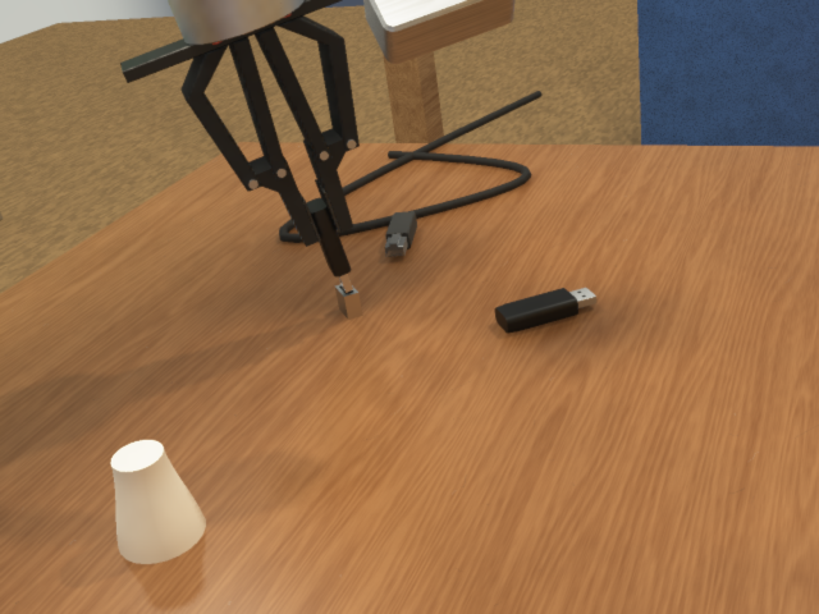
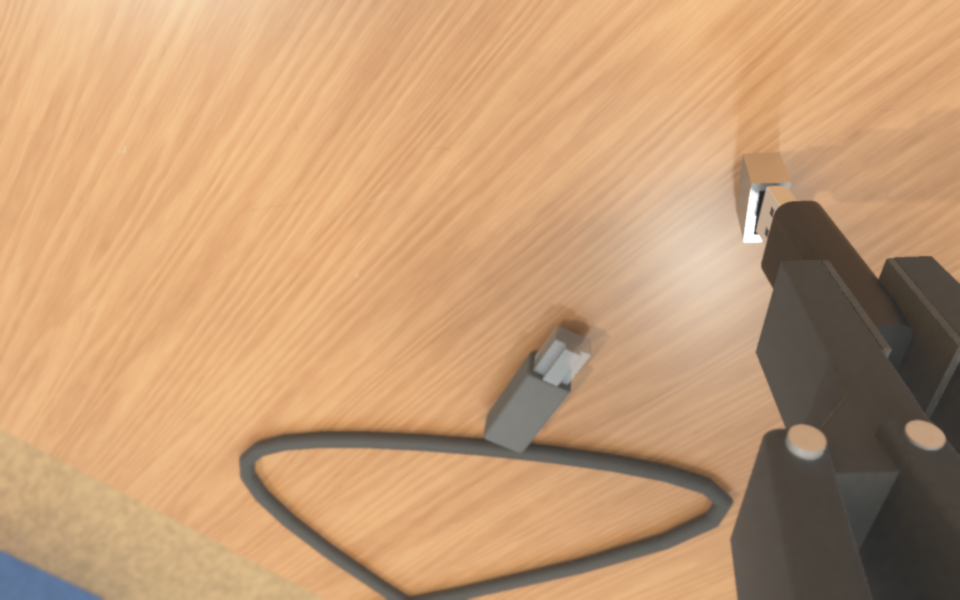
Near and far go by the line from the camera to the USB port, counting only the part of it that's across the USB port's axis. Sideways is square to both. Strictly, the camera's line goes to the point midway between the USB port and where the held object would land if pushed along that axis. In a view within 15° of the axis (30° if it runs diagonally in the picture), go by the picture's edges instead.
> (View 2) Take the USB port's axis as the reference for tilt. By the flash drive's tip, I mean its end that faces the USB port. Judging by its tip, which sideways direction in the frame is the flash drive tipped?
Left

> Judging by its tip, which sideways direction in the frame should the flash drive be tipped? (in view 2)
Right

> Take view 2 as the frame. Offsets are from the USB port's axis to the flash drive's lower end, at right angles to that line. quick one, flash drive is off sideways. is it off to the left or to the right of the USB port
to the right

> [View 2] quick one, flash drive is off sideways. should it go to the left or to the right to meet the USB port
to the left

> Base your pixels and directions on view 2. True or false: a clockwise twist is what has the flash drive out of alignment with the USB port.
True

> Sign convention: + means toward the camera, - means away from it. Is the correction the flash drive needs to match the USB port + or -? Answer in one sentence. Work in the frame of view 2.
The correction is -.
